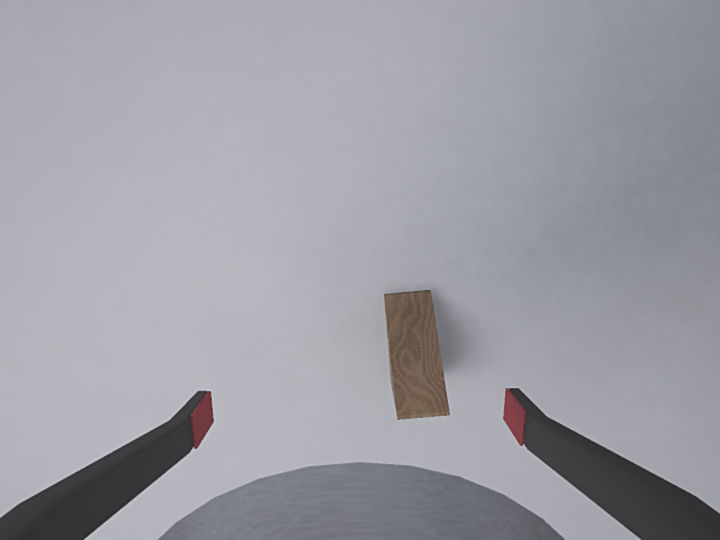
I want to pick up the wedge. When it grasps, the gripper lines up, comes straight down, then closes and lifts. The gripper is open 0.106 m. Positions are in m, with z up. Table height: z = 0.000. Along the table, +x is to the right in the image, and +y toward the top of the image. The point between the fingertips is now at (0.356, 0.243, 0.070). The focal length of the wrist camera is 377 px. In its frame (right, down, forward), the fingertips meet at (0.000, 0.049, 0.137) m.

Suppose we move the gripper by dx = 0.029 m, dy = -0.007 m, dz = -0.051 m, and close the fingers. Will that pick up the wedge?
Yes.

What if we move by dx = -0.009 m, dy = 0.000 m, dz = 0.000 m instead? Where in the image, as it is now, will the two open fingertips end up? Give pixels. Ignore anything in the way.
(188, 406) and (479, 403)

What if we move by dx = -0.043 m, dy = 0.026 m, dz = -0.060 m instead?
(168, 293) and (378, 292)
